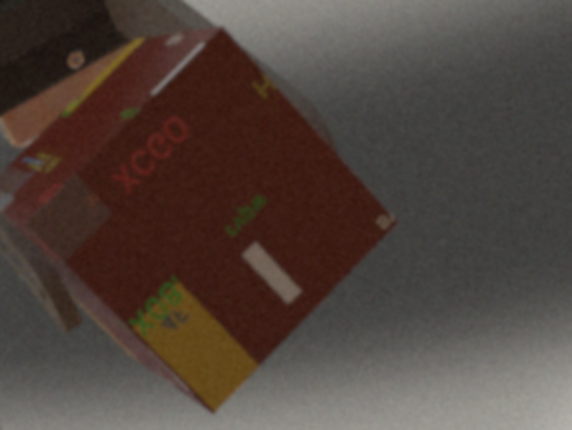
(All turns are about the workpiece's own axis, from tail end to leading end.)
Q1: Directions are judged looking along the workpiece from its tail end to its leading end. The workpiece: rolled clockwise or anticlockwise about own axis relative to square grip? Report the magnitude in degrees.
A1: Clockwise, 15 deg
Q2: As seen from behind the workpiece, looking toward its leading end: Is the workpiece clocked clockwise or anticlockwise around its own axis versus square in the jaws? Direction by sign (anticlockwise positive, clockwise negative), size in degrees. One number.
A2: -15
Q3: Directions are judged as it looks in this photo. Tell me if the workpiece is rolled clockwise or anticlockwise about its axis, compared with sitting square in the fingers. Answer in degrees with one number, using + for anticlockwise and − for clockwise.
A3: 15
